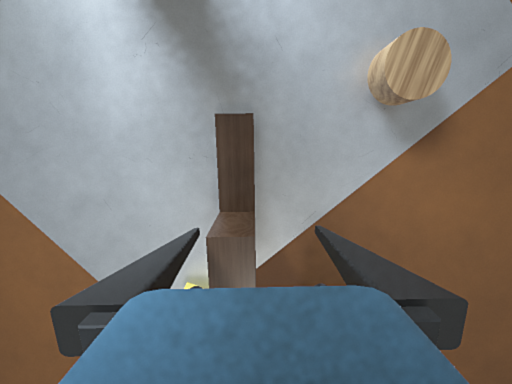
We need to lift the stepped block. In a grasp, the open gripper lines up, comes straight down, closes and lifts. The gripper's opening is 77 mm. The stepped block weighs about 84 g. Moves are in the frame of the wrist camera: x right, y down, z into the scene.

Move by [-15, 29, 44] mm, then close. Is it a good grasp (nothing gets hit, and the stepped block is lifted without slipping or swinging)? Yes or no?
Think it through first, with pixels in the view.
Open fingertips: [195, 256] and [284, 254]
Their height above the table: 27 mm
Way in: clear.
The fingers overlap it by 42 mm from their tips.
Width at the pads: 31 mm
Once gripped, the pads press on it head-on.
Weight: about 84 g
Center of mass: [236, 226], 27 mm horizontally from the middle of where it's gripped
The pads can hold that.
Answer: Yes

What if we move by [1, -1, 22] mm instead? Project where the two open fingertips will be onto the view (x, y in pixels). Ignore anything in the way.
[208, 224] and [308, 222]

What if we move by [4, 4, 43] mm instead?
[216, 227] and [305, 225]

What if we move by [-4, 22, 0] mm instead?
[193, 263] and [308, 261]

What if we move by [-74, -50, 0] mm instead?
[90, 156] and [204, 153]

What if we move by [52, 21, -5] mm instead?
[277, 264] and [396, 262]

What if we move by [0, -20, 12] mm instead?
[204, 201] and [310, 199]

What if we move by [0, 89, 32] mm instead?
[209, 333] and [304, 331]

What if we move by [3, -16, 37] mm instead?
[214, 204] and [307, 203]
